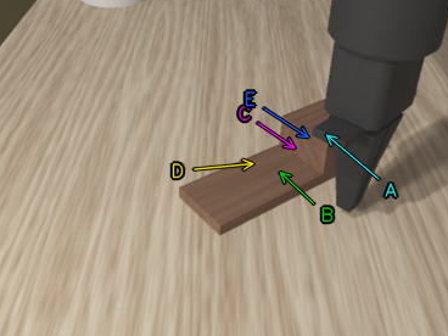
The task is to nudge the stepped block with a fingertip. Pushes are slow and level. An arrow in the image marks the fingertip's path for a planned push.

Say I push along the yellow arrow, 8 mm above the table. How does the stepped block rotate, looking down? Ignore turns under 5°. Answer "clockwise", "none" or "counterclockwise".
counterclockwise
